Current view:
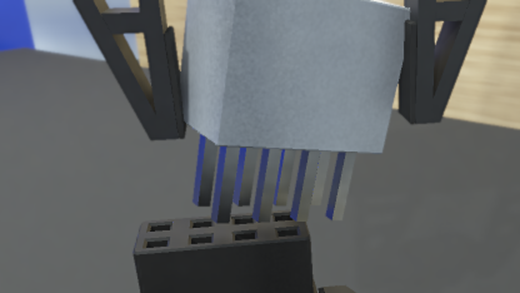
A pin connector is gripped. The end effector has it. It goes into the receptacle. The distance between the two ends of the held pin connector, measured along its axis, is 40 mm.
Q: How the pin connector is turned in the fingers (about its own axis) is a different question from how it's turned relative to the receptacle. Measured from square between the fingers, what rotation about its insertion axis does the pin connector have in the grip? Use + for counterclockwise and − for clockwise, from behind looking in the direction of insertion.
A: 24.9°
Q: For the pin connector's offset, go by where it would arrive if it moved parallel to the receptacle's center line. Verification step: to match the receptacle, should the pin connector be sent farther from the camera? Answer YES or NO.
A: YES
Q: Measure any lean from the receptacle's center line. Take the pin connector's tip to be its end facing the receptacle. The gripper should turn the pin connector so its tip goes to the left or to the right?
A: So the tip goes to the right.
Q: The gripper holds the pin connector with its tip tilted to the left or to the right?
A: The tip is tilted to the left.
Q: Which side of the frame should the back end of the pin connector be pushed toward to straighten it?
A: Left
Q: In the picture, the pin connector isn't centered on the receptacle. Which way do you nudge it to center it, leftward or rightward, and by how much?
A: Leftward, 9.0 mm
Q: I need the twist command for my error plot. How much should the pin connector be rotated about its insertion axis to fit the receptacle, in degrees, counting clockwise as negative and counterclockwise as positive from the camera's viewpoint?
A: -24.8°
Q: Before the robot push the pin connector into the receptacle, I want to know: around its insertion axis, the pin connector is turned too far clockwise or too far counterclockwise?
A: Too far counterclockwise
